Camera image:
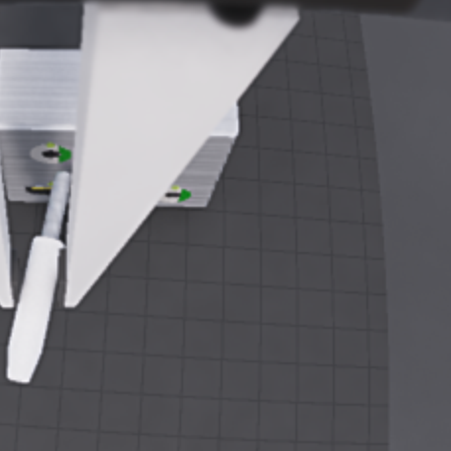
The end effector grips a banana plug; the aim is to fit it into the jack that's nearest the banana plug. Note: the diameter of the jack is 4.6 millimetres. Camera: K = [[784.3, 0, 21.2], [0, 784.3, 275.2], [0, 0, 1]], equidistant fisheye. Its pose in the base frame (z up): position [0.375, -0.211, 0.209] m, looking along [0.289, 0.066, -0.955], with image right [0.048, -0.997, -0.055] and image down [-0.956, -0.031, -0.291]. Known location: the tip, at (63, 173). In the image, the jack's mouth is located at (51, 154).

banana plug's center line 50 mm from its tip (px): (18, 377)
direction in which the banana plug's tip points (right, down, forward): [0.21, -0.93, 0.28]
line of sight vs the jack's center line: 64°
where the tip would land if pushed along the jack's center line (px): (64, 152)
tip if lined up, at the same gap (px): (50, 175)
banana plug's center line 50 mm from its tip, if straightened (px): (56, 382)
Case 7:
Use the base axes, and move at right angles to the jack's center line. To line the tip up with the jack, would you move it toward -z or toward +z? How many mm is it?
-z, 1.3 mm
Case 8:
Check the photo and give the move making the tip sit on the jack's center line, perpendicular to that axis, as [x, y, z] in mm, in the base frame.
[0.0, 3.3, -1.3]
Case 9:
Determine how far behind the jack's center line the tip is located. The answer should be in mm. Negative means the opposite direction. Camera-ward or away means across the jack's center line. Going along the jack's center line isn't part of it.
-1.4
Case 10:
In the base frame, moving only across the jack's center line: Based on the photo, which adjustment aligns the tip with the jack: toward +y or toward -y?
+y
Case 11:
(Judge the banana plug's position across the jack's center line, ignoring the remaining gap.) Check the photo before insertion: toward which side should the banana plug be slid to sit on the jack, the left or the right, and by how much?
The left, 3.2 mm
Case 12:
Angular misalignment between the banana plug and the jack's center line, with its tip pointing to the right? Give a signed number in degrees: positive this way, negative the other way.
10
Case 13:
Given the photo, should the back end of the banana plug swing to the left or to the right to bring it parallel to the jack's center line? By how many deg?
right, 10°
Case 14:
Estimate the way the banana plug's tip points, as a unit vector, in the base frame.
[0.99, -0.17, -0.01]
